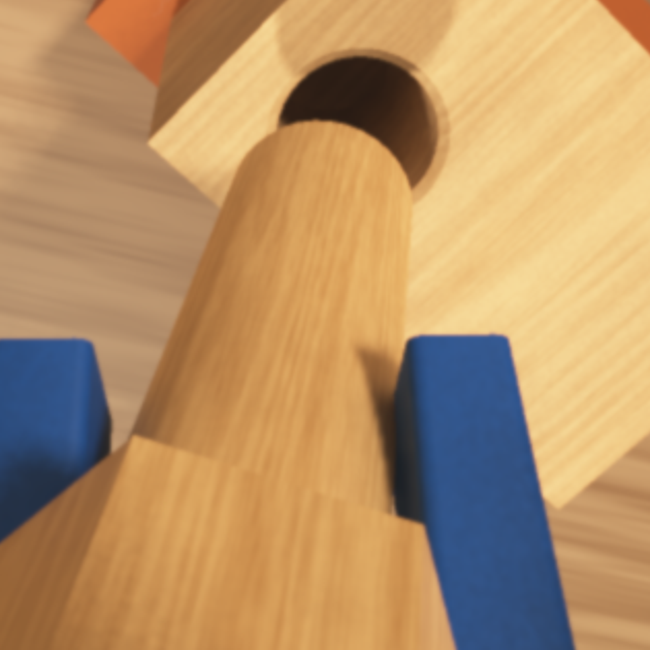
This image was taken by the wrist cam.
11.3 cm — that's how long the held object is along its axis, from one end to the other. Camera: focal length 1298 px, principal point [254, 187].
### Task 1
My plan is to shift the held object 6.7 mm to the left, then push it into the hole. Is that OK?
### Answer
Not yet. That move goes the wrong way. Swing the held object's back end 10° to the right, pivoting on its leading end. Move the held object 6.7 mm to the right. Then guide it straight in.
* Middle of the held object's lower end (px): [320, 207]
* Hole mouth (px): [358, 138]
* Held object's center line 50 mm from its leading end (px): [262, 456]
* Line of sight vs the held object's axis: 24°
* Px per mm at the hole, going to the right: 7.7
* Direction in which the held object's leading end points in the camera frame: [0.14, -0.39, 0.91]
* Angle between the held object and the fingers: 36°
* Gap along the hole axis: 21.3 mm
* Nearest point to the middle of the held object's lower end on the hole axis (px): [376, 192]
